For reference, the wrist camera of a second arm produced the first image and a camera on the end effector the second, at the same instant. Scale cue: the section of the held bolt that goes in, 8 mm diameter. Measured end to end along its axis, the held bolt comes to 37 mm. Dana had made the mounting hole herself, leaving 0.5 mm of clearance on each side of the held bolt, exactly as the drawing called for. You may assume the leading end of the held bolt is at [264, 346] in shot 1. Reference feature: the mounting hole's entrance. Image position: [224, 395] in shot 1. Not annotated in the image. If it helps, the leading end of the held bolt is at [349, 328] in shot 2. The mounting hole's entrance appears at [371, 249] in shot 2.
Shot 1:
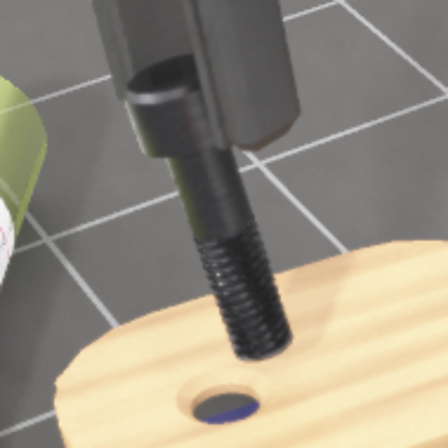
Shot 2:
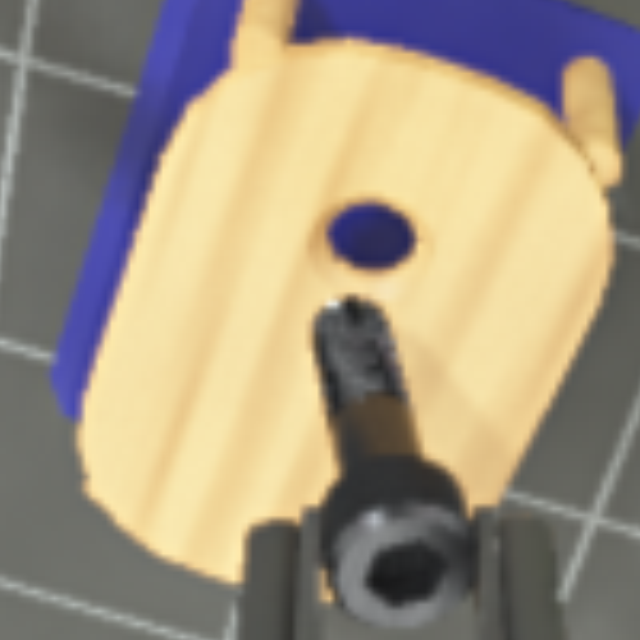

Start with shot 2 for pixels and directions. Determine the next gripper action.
Swing the held bolt's tail end 10 deg left and 5 deg away from the camera, pivoting on its tip. Move the held bolt 1.4 mm right and 6.0 mm toward the camera. Then push it straight in.
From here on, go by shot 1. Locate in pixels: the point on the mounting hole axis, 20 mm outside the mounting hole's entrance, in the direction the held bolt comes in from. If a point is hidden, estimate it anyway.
[203, 258]
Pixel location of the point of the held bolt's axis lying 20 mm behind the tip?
[216, 204]
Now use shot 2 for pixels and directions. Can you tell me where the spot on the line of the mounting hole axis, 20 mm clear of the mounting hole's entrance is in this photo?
[360, 375]
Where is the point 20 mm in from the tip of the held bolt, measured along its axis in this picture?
[376, 448]
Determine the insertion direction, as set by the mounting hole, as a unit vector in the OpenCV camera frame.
[0.04, -0.55, 0.83]
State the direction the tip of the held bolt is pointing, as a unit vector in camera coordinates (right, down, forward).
[-0.14, -0.48, 0.87]
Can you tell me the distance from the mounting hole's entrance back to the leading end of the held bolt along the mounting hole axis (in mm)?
5.1
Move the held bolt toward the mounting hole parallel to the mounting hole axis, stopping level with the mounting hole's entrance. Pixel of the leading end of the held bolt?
[352, 298]
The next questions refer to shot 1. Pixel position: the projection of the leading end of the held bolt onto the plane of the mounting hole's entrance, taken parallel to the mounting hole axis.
[268, 379]
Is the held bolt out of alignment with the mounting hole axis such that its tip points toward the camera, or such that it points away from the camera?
Toward
